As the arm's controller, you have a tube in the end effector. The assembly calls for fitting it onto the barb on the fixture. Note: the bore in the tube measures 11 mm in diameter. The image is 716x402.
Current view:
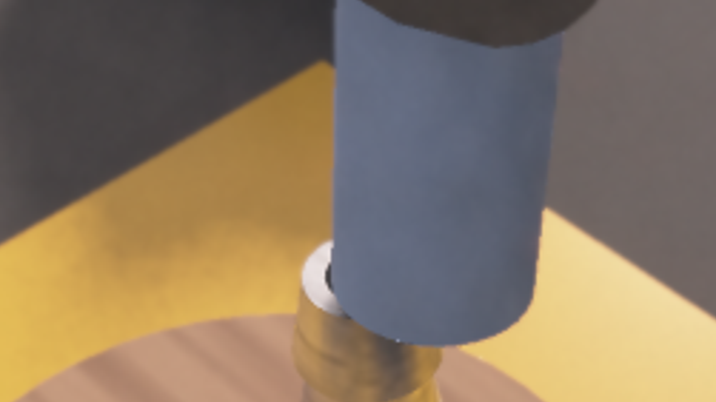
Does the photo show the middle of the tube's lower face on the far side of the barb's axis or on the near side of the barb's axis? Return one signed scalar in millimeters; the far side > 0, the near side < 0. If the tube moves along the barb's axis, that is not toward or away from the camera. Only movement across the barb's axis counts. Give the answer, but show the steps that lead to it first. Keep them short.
Leading end at [433, 284], barb at [364, 275]
Gap along the axis ≈ 0.9 mm
Pushed straight on, it lands at [433, 293]
Its miss has a component of 20.1 px to the near side
Scale that way ≈ 10.51 px/mm
Offset = 20.1 / 10.51 = 1.9 mm
So: -1.9

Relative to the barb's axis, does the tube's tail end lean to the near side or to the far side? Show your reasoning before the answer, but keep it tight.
If it were straight, the tube would be seen about 46° from end-on
It's seen about 52° from end-on
Its tail end leans 52 - 46 = 6° to the far side, so its leading end points to the near side
So: far side

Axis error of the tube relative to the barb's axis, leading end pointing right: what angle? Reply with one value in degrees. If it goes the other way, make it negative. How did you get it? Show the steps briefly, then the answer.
Leading end at [433, 284]
10 mm back along its center line: [441, 157]
If it were straight, that would be at [432, 167]
The difference has a component of 10.0 px right
At about 16.16 px/mm, that's 10.0 / 16.16 = 0.6 mm
Its tail end leans asin(0.6 / 10) = 3° that way, so its leading end points left
So: -3
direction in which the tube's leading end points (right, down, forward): [-0.07, 0.74, 0.67]
